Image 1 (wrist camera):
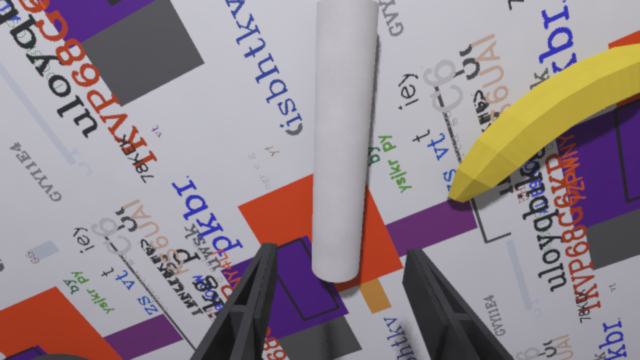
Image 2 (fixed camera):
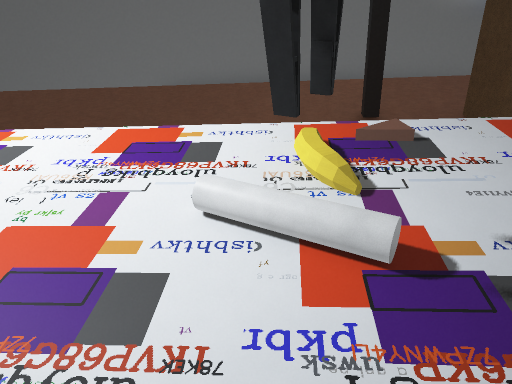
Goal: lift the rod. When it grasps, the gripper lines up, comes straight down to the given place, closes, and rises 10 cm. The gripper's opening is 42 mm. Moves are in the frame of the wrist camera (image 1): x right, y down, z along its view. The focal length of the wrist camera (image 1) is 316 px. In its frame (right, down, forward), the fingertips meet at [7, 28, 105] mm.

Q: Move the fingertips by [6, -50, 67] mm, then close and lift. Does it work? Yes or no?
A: Yes

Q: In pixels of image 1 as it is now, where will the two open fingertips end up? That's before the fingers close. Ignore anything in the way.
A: [304, 136] and [382, 140]

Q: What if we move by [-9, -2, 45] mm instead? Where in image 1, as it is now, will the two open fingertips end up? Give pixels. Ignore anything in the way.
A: [272, 231] and [360, 235]

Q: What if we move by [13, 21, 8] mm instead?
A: [316, 313] and [434, 317]
